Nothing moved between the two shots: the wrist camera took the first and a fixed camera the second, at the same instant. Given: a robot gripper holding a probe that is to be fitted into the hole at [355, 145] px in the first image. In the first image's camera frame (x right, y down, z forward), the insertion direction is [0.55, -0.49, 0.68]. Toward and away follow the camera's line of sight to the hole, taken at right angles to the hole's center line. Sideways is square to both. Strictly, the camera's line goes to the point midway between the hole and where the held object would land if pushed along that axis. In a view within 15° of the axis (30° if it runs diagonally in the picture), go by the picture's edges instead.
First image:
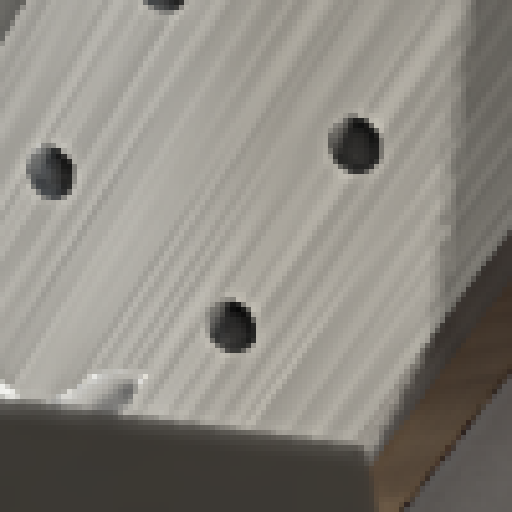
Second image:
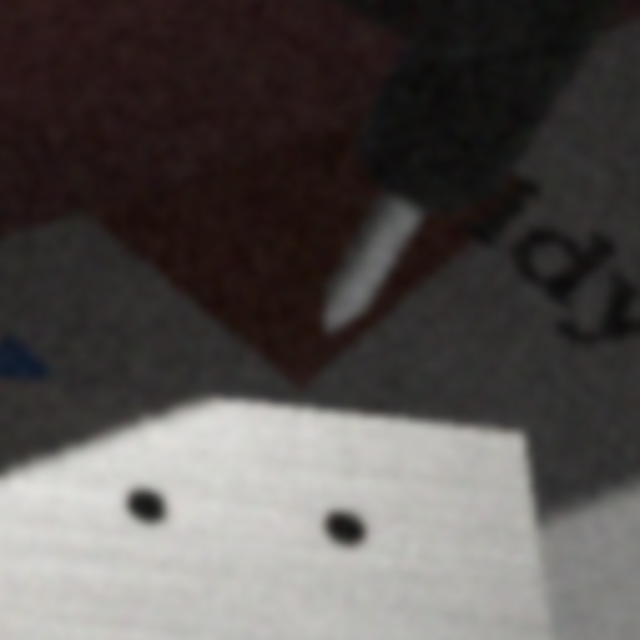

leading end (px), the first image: (143, 371)
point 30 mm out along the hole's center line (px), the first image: (107, 322)
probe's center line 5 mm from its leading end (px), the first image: (100, 400)
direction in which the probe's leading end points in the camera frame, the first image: [0.54, -0.45, 0.71]
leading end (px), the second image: (328, 328)
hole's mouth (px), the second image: (146, 506)
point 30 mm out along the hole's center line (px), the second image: (286, 288)
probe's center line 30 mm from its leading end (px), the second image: (482, 70)
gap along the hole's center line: 23.4 mm
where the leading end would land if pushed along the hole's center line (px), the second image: (216, 494)
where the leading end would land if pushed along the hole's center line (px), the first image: (331, 231)
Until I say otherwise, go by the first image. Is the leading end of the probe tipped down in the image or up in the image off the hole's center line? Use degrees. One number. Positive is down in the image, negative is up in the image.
+2
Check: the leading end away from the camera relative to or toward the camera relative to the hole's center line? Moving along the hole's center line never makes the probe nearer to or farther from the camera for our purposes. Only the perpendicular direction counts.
away
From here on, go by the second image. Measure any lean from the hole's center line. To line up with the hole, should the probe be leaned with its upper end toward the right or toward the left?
Its upper end should be leaned toward the right.
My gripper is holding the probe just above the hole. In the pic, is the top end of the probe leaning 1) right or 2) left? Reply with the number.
2
